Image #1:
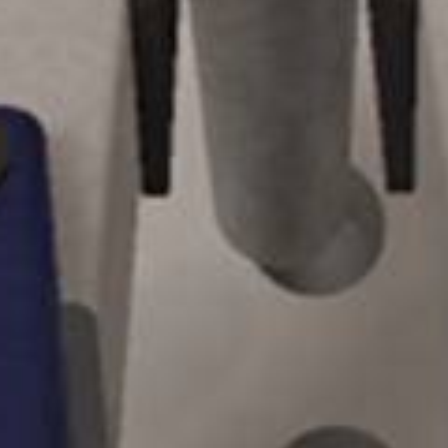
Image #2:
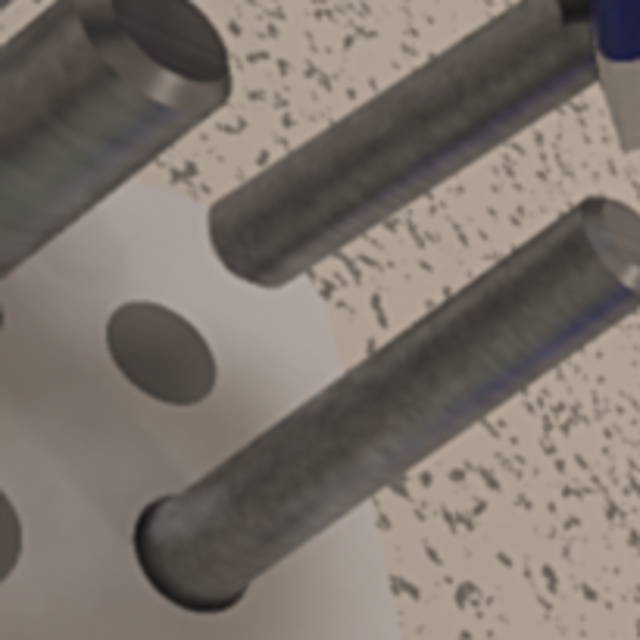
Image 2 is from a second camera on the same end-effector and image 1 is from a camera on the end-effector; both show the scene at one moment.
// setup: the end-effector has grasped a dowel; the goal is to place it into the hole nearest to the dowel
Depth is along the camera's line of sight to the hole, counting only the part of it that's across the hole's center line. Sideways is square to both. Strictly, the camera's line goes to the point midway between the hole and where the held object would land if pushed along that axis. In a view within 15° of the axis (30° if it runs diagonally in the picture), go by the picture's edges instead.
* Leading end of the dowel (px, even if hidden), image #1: x=279, y=205
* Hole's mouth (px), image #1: x=314, y=223
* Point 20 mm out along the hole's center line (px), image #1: x=317, y=145
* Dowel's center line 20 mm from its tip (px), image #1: x=276, y=87
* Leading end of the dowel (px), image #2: x=240, y=250
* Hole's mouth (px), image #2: x=163, y=352
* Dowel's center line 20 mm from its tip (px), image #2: x=428, y=126
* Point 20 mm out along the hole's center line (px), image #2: x=330, y=226
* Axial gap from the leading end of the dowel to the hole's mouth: 12 mm
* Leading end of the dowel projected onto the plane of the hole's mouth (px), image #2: x=143, y=324
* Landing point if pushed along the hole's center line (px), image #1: x=280, y=246
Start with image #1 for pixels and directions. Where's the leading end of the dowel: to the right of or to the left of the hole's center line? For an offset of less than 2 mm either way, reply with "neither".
Left
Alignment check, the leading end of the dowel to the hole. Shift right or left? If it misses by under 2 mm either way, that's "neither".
Right
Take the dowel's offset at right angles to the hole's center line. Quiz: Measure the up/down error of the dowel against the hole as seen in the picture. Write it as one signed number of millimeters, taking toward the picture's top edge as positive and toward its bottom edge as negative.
-2 mm
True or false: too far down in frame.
True
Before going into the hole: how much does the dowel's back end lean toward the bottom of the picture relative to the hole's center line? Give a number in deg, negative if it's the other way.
-5
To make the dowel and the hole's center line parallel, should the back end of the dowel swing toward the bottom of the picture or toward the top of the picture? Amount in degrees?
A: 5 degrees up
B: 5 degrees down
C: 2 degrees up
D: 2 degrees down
B
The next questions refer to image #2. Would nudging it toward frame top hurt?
Yes
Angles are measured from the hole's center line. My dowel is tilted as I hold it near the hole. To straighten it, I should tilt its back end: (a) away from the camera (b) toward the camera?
b
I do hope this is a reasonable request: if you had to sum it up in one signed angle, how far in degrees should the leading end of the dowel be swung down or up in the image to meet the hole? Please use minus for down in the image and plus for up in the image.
-4°
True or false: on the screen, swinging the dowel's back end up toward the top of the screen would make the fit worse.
False
